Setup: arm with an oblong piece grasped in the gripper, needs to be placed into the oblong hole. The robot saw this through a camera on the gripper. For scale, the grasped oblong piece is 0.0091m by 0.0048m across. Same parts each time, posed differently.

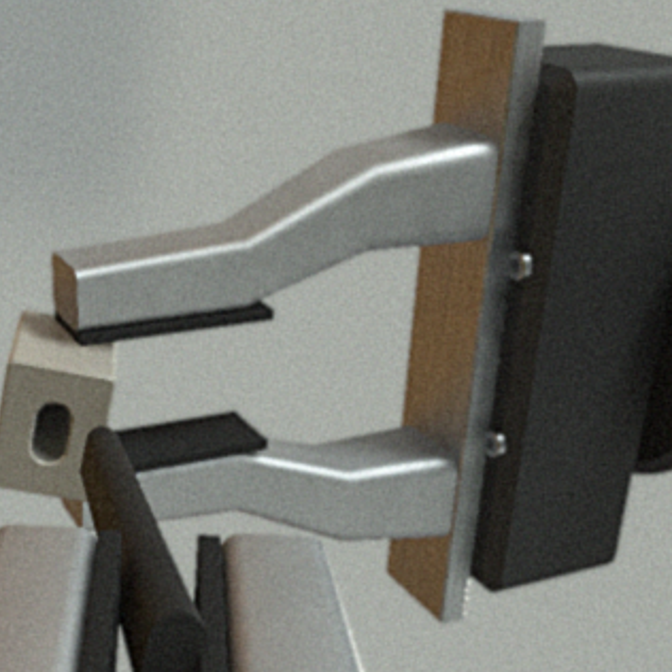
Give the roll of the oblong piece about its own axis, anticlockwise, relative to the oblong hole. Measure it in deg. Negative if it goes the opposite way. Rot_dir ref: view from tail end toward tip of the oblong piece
-0.9
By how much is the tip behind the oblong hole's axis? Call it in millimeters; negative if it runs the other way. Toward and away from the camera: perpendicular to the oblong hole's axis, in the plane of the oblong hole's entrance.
1
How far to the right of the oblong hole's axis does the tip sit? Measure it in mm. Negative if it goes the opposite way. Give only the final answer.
7
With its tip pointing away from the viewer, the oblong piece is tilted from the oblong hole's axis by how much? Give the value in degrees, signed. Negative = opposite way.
10.0
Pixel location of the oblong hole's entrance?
(51, 433)
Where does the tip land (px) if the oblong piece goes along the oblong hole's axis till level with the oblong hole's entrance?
(99, 443)
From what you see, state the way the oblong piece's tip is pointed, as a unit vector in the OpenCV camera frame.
[-0.13, -0.19, 0.97]

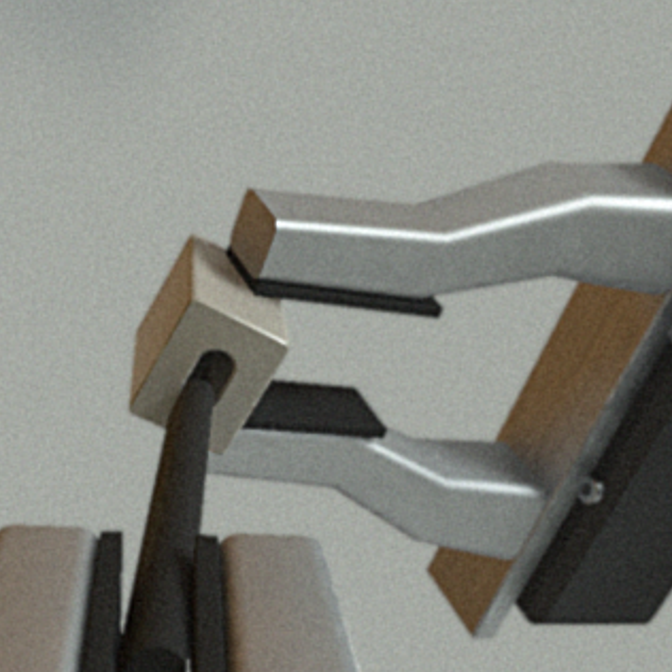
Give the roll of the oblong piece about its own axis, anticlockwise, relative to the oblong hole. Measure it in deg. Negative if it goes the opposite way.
2.6
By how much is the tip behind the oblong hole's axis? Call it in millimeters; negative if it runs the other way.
4
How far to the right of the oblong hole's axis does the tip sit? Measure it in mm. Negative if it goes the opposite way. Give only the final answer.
-3
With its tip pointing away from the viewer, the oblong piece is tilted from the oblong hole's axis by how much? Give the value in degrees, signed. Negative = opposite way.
9.4
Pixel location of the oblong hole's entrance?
(208, 379)
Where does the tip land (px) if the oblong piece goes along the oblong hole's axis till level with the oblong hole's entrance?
(190, 405)
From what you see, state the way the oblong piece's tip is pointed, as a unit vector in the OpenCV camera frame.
[0.06, -0.31, 0.95]

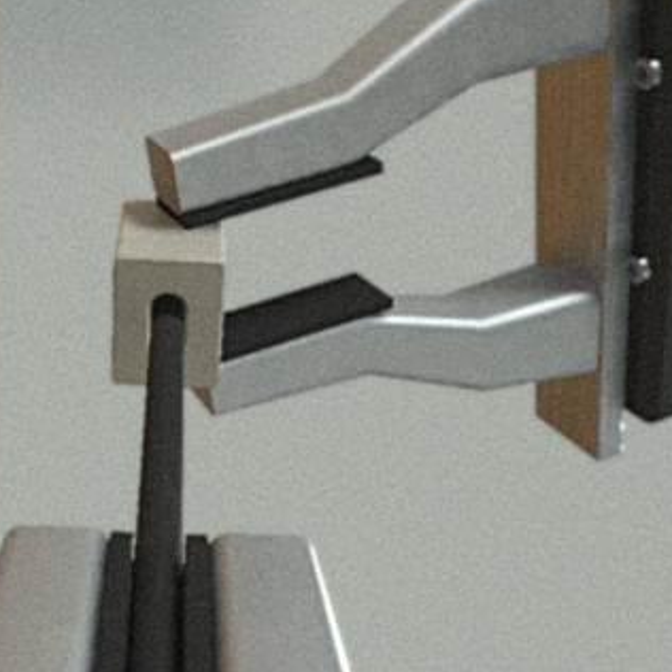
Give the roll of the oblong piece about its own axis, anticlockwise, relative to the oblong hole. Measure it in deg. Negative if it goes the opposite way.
0.0
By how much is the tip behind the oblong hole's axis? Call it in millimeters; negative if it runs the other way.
0
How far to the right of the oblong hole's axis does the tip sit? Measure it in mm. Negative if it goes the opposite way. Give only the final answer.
0
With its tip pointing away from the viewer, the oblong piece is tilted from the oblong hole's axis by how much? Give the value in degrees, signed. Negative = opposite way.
0.0
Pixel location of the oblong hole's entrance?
(167, 324)
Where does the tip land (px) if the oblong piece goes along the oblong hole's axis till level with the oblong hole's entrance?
(167, 324)
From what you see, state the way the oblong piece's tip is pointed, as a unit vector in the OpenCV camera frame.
[0.01, -0.46, 0.89]

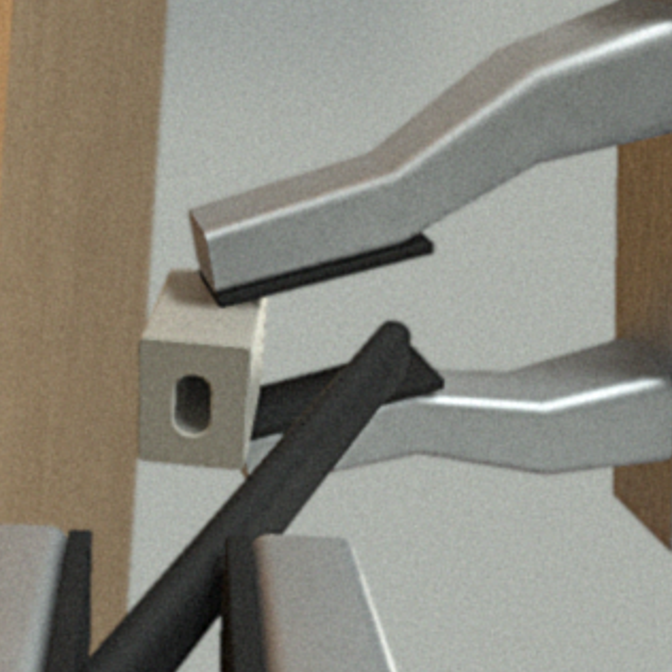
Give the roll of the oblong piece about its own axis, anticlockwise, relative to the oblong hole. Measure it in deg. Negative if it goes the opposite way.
-0.7
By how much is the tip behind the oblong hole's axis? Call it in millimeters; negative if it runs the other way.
-14
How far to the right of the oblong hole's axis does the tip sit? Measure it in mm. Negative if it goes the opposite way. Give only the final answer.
26
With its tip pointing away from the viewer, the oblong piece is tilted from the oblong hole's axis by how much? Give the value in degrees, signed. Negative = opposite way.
-3.4
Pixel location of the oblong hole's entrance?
(192, 406)
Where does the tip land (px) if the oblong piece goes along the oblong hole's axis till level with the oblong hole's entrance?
(392, 343)
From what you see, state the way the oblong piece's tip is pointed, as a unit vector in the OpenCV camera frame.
[0.47, -0.44, 0.76]

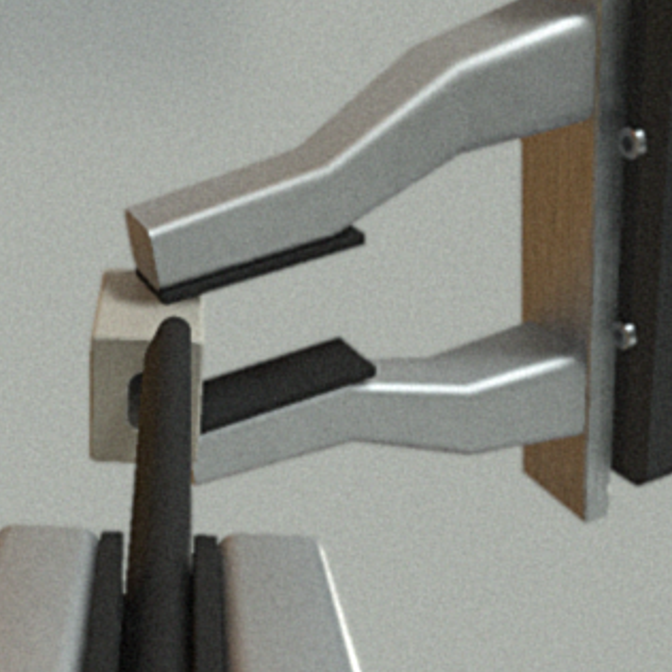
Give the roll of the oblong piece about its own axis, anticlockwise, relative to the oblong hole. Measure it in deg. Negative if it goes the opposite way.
-23.5
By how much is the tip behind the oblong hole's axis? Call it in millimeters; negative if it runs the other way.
-9
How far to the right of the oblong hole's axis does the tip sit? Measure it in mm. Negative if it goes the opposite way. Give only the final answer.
3
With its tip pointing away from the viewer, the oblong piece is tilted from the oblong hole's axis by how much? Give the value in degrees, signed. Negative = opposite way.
0.0
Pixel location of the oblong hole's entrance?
(145, 403)
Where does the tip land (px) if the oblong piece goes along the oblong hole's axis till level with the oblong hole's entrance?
(167, 344)
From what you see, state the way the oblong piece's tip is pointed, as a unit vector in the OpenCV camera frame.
[0.02, -0.46, 0.89]

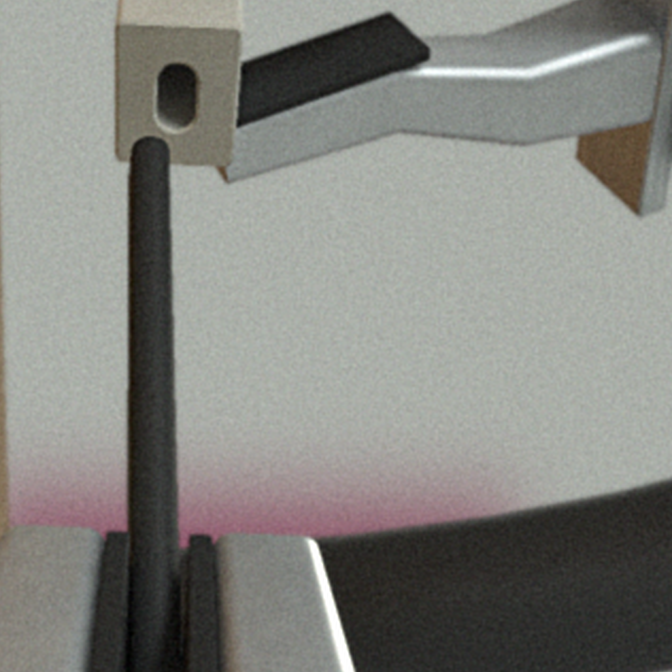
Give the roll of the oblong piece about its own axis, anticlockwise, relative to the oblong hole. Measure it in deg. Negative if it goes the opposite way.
-4.8
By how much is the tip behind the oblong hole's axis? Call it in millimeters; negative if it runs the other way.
2
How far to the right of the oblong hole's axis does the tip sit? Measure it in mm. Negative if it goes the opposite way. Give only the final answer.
-3
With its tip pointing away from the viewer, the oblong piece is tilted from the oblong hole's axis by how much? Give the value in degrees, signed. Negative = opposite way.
-10.9
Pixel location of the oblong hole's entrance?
(176, 98)
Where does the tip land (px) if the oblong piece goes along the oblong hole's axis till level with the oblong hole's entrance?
(152, 113)
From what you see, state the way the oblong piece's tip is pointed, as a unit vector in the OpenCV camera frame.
[-0.02, -0.82, 0.57]

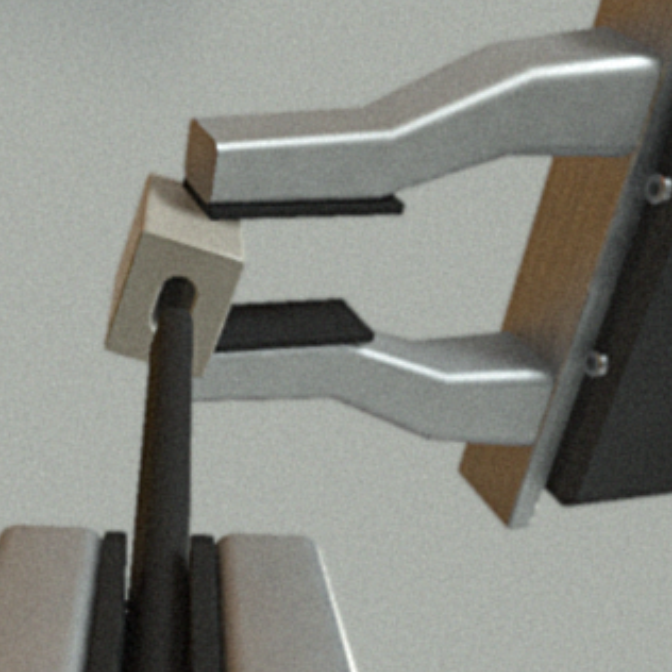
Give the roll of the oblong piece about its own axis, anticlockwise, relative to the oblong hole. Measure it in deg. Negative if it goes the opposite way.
0.0
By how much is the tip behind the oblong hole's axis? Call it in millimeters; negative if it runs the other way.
0
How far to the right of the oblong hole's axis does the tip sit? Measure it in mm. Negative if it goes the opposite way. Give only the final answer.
0
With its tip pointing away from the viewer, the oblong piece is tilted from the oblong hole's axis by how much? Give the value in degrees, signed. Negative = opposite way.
0.1
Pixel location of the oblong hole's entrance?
(173, 306)
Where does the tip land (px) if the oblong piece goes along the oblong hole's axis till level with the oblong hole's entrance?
(172, 306)
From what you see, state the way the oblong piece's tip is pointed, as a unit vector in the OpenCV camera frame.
[0.02, -0.48, 0.88]
